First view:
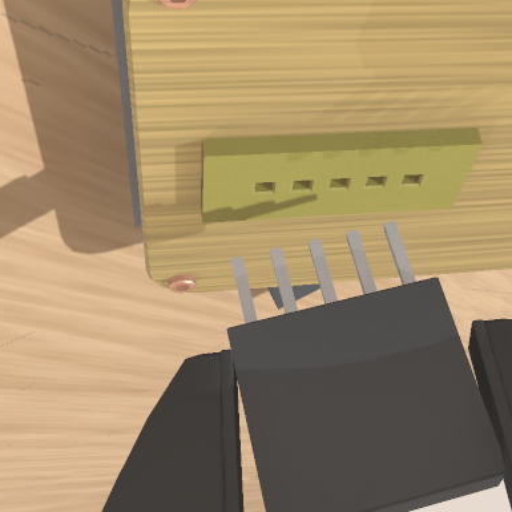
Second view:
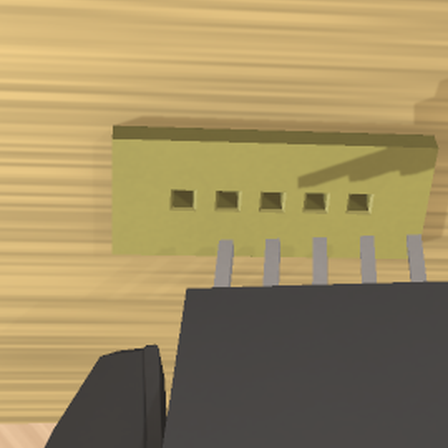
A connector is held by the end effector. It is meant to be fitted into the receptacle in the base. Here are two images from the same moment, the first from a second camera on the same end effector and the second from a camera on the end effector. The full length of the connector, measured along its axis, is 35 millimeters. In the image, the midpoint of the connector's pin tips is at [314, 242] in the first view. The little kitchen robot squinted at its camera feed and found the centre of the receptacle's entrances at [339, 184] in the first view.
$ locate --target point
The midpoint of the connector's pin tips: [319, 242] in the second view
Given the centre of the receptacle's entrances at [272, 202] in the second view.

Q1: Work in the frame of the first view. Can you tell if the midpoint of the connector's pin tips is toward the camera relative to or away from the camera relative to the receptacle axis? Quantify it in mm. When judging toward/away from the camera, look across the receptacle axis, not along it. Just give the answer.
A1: 0 mm
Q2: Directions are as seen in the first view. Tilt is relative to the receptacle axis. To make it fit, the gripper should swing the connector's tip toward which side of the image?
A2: Right
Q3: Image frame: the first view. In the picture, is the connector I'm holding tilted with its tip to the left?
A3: Yes
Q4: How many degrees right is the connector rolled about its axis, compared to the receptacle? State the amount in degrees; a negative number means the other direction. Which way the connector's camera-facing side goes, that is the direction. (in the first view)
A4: -8
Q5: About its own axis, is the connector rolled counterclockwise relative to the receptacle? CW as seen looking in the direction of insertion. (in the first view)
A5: yes
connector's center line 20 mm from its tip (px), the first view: [355, 386]
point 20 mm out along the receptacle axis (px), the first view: [363, 320]
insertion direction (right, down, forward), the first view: [-0.16, -0.84, 0.52]
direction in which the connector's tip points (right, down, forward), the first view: [-0.26, -0.82, 0.51]
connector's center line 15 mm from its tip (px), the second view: [320, 339]
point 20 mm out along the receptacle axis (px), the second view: [287, 320]
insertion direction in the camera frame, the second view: [-0.09, -0.55, 0.83]
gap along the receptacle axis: 8 mm
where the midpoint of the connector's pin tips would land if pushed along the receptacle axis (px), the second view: [312, 198]
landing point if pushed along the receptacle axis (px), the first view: [305, 189]
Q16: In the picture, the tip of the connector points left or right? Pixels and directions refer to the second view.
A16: right
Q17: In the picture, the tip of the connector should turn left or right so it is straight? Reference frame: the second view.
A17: left
